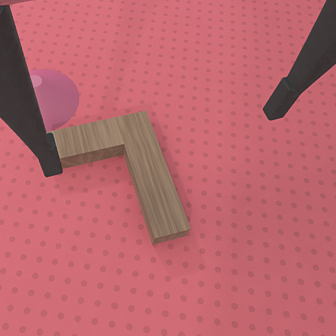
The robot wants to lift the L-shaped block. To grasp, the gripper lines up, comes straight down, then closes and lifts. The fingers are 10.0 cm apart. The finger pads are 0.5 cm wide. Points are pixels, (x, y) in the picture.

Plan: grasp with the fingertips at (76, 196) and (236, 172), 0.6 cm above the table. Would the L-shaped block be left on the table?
No.
